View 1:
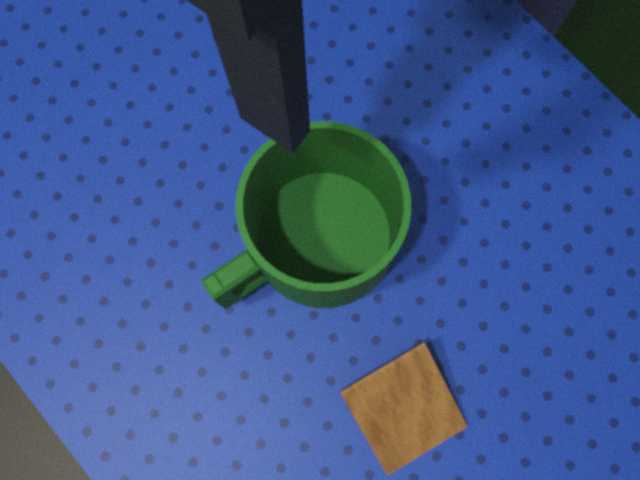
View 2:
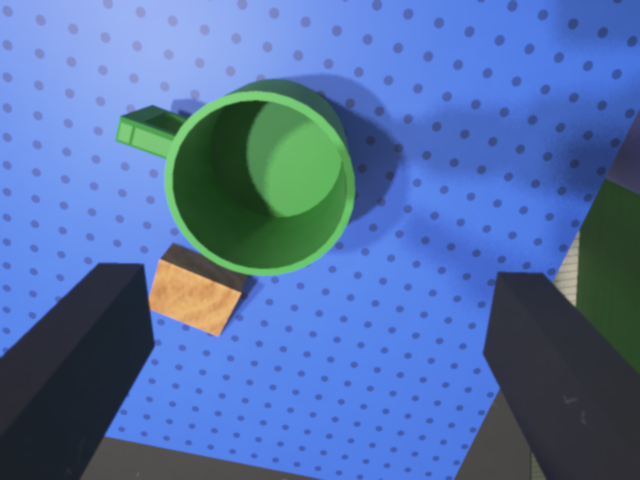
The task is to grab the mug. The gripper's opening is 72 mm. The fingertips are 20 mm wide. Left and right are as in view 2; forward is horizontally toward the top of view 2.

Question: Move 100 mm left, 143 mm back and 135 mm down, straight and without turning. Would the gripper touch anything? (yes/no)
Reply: no

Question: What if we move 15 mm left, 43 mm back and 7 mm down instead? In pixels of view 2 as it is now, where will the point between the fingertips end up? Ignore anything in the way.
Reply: (261, 436)

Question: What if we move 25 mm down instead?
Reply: (320, 260)
